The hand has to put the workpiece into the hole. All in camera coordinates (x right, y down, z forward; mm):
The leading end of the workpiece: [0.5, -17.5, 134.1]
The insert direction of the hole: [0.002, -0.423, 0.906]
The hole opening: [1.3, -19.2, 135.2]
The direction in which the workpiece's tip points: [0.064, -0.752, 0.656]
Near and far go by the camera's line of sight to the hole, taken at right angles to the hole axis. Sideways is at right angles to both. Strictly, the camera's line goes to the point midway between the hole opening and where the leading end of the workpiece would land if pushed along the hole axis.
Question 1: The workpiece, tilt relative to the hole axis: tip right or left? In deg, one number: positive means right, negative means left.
+3.9
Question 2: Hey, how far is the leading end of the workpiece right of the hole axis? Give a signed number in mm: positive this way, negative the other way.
-0.9
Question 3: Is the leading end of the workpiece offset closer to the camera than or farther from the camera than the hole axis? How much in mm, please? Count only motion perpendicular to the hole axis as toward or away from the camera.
1.1 mm farther
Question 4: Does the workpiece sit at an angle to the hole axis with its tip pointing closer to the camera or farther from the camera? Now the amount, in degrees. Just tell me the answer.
23.8° closer
